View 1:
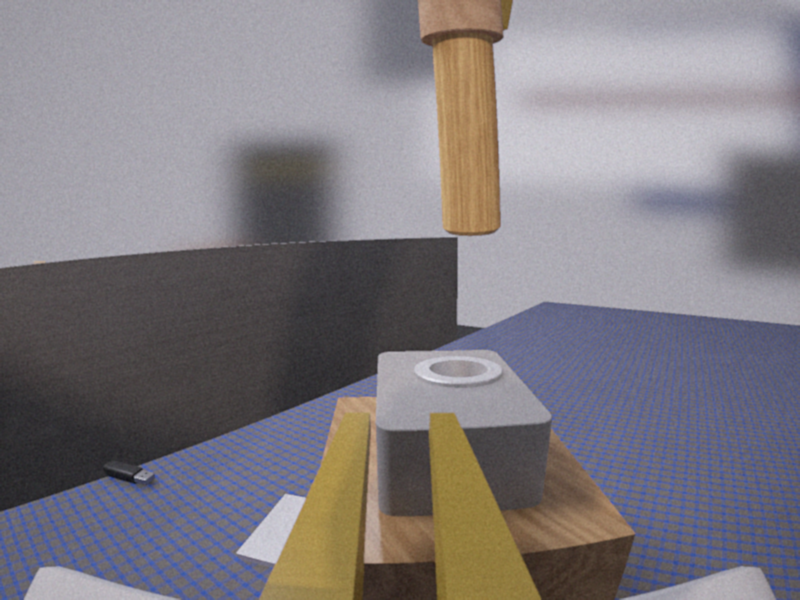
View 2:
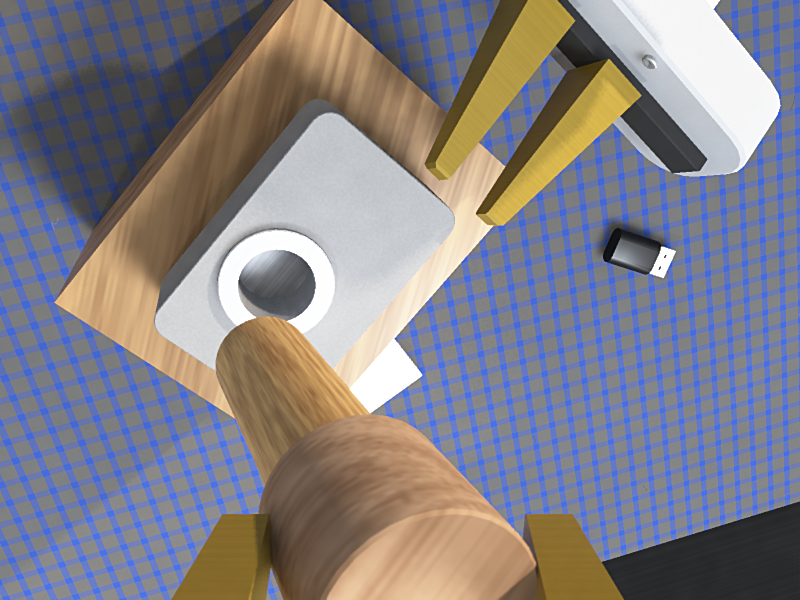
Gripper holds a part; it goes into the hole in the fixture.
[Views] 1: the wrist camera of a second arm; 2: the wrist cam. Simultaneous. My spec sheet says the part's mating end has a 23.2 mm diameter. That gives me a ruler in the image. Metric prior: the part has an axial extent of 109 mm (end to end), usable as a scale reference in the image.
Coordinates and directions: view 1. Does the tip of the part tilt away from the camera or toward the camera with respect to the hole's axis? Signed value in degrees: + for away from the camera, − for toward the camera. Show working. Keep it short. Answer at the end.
If it were straight, the part would be seen about 90° from end-on
It's seen about 79° from end-on
Its tail end leans 90 - 79 = 11° toward the camera, so its tip points away from the camera
Answer: +11
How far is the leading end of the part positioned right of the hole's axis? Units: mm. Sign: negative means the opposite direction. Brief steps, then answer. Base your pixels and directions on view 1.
Tip at [471, 231], hole at [458, 368]
Gap along the axis ≈ 54.4 mm
Pushed straight in, it lands at [469, 364]
Its miss has a component of 11.1 px right
Scale that way ≈ 2.44 px/mm
Offset = 11.1 / 2.44 = 4.5 mm
Answer: +4.5
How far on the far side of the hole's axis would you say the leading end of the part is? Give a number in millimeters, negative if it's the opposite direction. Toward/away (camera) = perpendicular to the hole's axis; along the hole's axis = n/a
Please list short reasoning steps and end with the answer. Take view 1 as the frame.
View 1: tip at [471, 231], hole at [458, 368]
View 2: tip at [262, 360], hole at [277, 286]
Let g be the gap along the axis, d the offset away from view 1's camera, and s the offset to the right in view 1
s ≈ 4.5 mm
In view 1 it looks 53.4 mm out along the axis: 0.95 g + 0.3 d = 53.4
In view 2 it looks -6.7 mm across the axis (right is positive): -0.85 d - 0.52 s = -6.7
Solving: g = 54.6 mm, d = 5.1 mm
Answer: +5.1
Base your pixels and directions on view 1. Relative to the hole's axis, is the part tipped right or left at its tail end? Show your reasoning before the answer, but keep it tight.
Tip at [471, 231]
50 mm back along its center line: [466, 104]
If it were straight, that would be at [470, 108]
The difference has a component of 3.6 px left
At about 2.56 px/mm, that's 3.6 / 2.56 = 1.4 mm
Its tail end leans asin(1.4 / 50) = 2° that way, so its tip points right
Answer: left
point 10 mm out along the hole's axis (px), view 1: [459, 344]
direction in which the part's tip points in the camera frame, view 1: [0.06, 0.94, 0.32]
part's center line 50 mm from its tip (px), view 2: [314, 441]
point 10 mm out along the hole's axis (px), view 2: [279, 297]
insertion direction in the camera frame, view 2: [-0.19, -0.34, 0.92]
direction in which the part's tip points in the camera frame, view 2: [-0.34, -0.24, 0.91]
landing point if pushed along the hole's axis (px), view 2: [254, 286]
